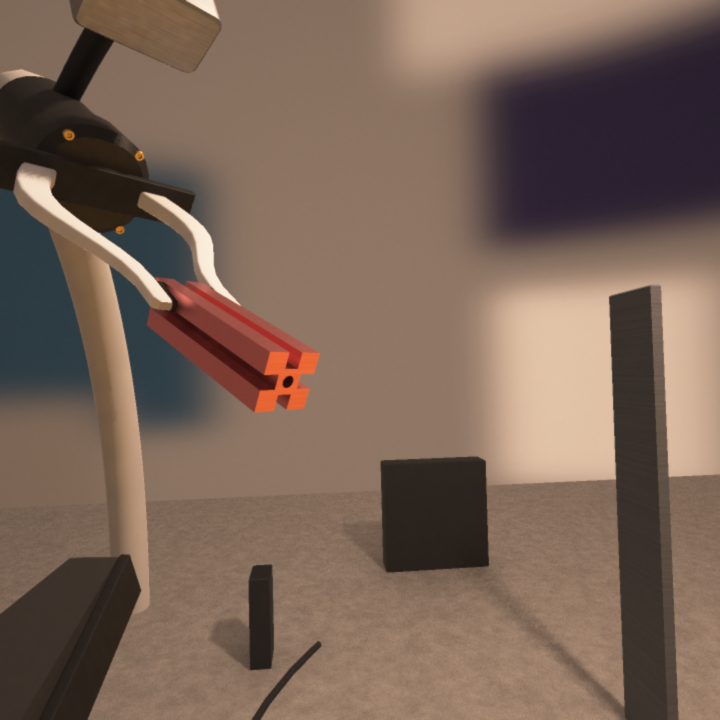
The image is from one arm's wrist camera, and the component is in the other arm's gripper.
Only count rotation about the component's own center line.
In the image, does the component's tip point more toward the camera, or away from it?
Toward
